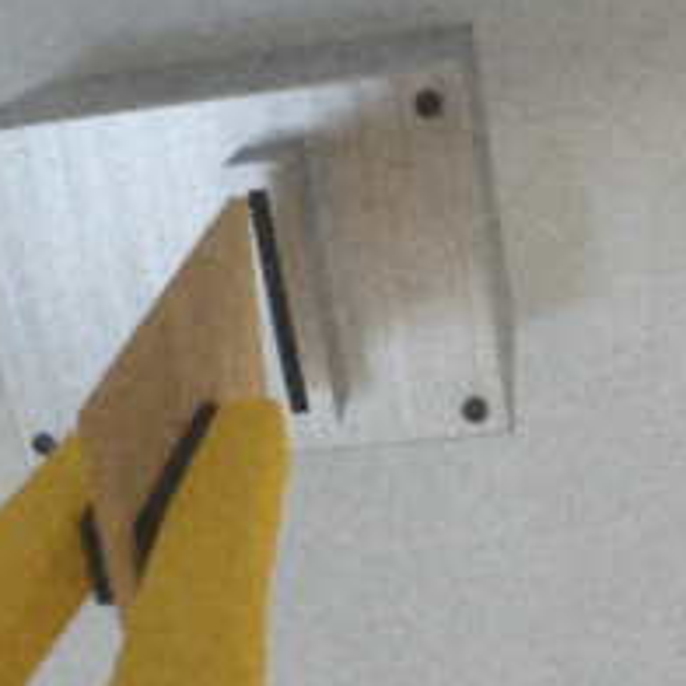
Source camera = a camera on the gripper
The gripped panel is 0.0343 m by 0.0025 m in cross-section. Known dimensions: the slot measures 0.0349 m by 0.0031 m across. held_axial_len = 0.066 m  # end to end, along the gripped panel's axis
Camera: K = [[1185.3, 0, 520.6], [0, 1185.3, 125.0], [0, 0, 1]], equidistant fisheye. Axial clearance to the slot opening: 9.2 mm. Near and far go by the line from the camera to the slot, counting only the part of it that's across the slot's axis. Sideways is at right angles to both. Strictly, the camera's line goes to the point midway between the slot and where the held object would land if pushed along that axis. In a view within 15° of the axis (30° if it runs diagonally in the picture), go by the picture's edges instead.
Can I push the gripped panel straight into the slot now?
Not yet. Roll the gripped panel 5.6 deg counterclockwise, as seen from its rear end. Shift the gripped panel 3 mm right and 1 mm to the far side. Then guide it straight in.

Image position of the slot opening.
x=278, y=305

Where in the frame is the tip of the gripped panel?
x=250, y=316

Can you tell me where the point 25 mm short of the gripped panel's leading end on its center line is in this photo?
x=214, y=393

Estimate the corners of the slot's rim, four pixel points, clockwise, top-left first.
x=245, y=190, x=266, y=187, x=310, y=412, x=290, y=414

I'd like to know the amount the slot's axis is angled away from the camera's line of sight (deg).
23.7

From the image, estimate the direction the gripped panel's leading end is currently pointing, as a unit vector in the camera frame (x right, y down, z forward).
[-0.04, -0.21, 0.98]

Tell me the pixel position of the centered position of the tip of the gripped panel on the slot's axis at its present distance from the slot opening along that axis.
x=265, y=328

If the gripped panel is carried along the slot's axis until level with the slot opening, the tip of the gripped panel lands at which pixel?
x=264, y=293
